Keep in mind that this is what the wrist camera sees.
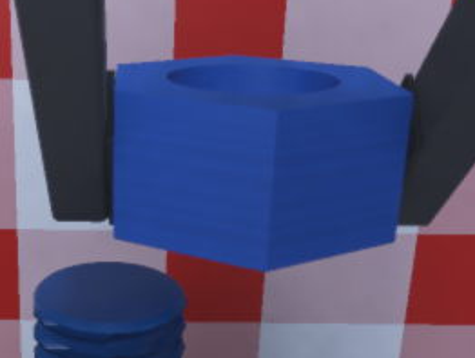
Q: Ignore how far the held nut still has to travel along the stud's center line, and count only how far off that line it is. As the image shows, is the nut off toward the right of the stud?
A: Yes
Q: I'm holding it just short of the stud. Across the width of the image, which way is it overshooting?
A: To the right.
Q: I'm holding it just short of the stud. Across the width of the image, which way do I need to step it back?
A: To the left.
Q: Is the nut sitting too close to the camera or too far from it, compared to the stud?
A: Too far
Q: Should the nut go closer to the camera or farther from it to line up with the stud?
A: Closer
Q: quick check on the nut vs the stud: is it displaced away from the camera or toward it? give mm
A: away from the camera, 3.0 mm
